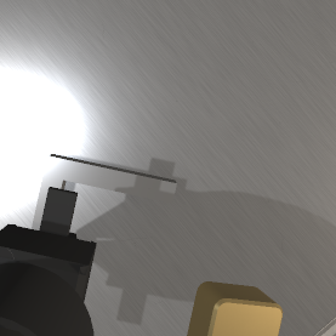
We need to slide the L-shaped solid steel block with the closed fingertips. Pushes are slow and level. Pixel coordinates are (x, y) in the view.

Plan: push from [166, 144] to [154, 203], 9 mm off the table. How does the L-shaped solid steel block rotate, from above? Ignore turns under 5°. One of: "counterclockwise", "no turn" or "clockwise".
clockwise
